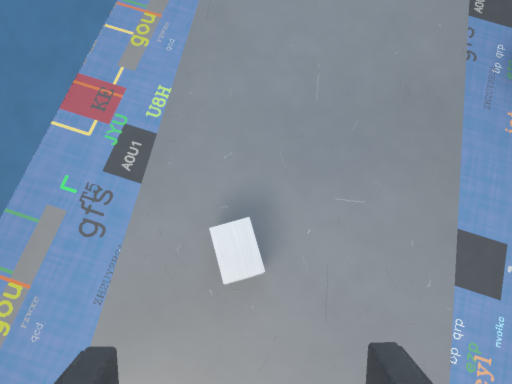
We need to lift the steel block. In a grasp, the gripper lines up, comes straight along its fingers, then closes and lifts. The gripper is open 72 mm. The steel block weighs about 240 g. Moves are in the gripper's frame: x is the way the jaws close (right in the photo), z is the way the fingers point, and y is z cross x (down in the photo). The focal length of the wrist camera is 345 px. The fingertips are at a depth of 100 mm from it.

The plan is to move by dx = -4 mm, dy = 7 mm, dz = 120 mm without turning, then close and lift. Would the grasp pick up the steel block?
Yes.

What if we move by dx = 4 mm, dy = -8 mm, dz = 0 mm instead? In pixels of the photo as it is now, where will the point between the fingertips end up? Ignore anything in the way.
(257, 344)

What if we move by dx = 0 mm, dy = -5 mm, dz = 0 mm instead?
(243, 355)

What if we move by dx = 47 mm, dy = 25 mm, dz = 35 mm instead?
(360, 363)
